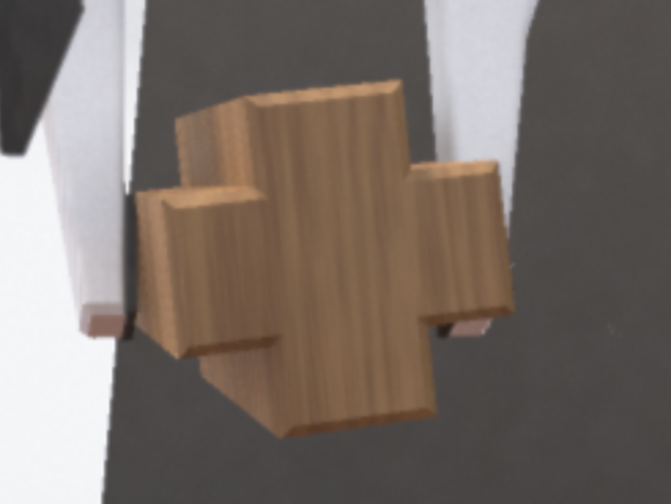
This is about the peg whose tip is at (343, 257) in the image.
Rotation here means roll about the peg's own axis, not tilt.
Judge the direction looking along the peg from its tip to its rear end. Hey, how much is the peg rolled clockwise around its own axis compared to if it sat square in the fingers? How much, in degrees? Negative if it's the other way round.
-7

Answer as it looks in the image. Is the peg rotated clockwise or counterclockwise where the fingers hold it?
Counterclockwise

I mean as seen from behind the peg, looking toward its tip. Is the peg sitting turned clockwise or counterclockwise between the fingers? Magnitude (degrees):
7° clockwise

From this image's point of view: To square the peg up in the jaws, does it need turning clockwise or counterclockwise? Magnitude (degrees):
7° clockwise
